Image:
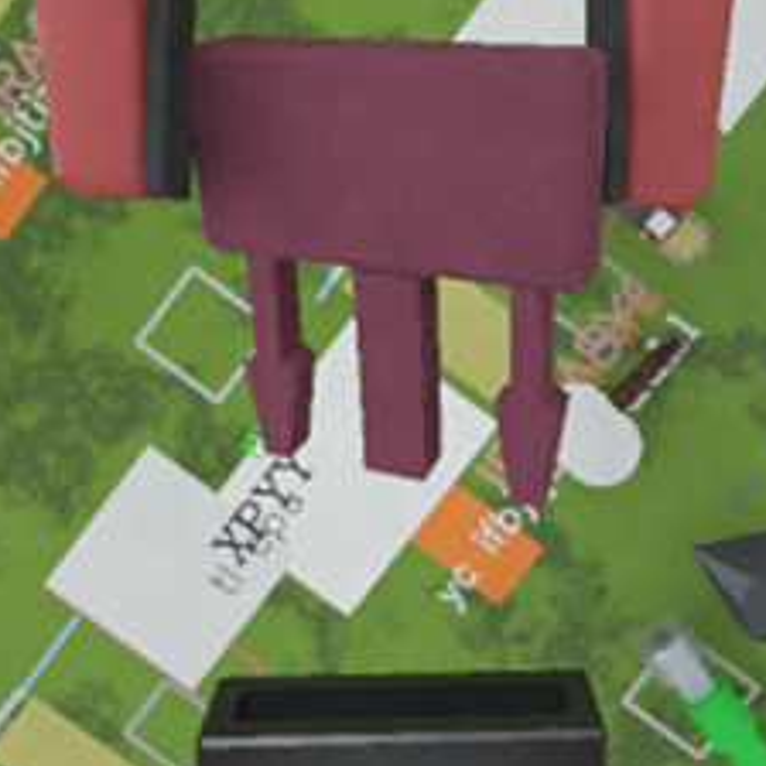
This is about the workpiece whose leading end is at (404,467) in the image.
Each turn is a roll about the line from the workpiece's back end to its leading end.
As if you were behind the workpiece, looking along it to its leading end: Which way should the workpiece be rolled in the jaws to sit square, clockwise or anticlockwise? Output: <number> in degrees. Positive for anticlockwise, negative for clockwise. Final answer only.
22

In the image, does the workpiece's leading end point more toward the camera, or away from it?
away

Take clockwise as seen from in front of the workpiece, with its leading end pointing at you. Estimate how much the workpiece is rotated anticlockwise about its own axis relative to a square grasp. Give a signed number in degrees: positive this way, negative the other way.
22

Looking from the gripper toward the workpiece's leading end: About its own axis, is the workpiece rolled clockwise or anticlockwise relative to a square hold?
clockwise

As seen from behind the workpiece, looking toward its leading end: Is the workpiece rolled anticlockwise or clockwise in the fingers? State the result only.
clockwise
